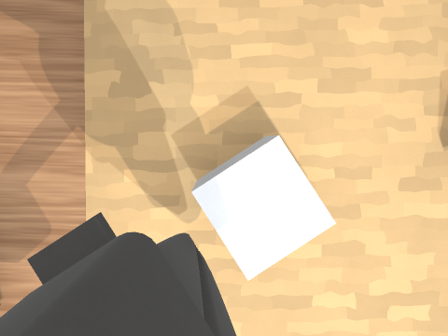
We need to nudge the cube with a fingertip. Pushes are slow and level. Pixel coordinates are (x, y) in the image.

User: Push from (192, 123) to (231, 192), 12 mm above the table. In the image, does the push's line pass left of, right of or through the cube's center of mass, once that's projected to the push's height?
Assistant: Left of it

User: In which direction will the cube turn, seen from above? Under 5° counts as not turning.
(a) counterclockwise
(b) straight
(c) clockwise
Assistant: a
